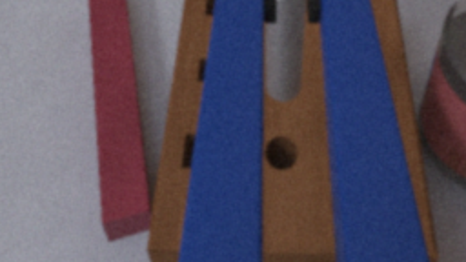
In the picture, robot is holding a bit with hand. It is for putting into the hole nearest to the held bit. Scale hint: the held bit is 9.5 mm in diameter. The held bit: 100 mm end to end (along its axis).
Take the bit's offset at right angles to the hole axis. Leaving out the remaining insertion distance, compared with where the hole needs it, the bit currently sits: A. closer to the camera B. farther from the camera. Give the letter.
A
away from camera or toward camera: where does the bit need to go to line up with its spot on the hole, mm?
away from camera, 2.5 mm
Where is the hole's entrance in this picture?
(281, 152)
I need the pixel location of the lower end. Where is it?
(283, 86)
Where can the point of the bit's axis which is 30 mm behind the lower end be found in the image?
(285, 20)
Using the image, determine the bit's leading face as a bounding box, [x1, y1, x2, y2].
[269, 73, 297, 99]
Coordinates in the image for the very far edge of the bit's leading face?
(283, 73)
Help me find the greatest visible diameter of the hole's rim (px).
34 px
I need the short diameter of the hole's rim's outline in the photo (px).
33 px
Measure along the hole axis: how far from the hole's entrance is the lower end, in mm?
43.3 mm
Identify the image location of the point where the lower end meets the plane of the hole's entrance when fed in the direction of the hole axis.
(281, 160)
